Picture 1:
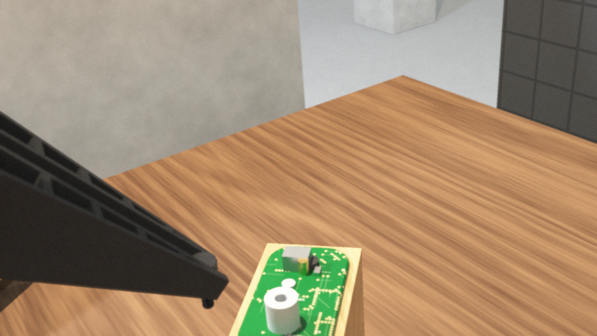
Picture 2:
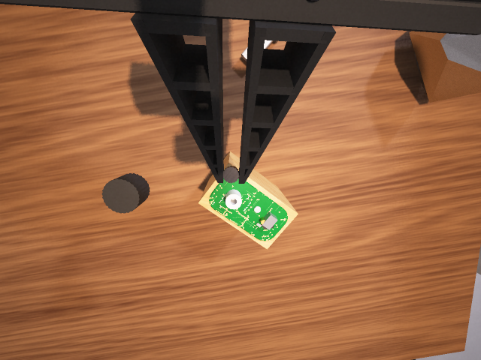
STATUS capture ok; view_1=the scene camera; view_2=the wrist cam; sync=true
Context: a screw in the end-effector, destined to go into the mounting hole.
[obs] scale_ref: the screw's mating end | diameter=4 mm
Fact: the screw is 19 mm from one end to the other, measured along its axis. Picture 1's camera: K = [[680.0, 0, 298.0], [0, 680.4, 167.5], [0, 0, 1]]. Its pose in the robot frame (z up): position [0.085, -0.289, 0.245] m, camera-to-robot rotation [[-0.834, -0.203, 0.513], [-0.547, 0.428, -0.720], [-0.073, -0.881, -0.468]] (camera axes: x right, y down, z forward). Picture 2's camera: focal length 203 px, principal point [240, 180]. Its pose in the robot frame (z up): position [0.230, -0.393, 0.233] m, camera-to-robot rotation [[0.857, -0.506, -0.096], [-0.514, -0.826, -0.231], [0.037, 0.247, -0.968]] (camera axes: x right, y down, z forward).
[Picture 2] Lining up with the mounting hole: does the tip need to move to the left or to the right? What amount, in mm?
Left, 0.7 mm

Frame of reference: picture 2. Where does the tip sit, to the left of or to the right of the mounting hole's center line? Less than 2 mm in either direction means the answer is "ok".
ok

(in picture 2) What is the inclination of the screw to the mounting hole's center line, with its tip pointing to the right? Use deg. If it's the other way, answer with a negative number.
6

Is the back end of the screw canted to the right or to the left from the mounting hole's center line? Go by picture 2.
Left

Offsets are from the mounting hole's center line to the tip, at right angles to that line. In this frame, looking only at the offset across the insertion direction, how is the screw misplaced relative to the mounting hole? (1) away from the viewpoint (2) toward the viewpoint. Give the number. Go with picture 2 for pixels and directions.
2

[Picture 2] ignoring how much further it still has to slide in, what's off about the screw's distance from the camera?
it's too close

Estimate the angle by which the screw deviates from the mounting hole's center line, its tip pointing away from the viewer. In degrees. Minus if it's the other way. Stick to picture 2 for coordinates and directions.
1

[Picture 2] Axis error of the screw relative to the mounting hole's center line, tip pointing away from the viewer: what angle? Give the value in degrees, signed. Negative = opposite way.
1

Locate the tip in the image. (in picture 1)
[208, 305]

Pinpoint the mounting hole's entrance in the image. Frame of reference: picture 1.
[281, 297]

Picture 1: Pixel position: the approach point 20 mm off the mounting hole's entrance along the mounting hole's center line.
[276, 250]

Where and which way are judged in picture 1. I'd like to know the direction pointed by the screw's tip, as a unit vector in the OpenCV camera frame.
[0.04, 0.83, 0.55]

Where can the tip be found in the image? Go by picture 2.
[234, 169]

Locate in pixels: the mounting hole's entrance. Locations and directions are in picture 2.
[233, 201]

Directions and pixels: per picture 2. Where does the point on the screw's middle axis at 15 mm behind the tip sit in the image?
[231, 173]

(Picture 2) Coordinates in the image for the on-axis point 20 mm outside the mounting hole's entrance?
[233, 213]

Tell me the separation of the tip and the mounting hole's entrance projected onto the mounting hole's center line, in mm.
7.2 mm

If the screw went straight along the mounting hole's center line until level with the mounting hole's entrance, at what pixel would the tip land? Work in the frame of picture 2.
[233, 167]

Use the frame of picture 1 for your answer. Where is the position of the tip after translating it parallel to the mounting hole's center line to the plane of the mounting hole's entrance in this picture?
[211, 322]

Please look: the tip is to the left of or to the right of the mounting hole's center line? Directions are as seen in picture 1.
Left
